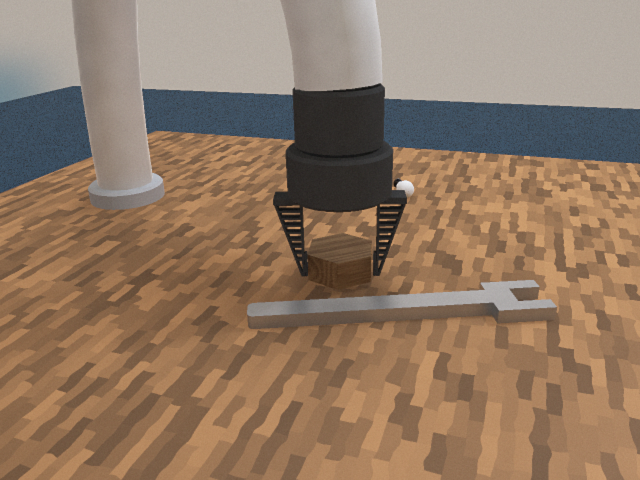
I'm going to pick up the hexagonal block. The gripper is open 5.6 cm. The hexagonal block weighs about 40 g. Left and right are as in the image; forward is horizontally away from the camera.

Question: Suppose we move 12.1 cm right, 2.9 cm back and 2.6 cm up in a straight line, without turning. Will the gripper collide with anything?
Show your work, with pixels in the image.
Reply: Path of the gripper's tip: (340, 274) to (493, 260)
Height above the table: 1.1 cm to 3.6 cm
After 1.8 cm, a finger hits the hexagonal block at (327, 260).
Answer: Yes.
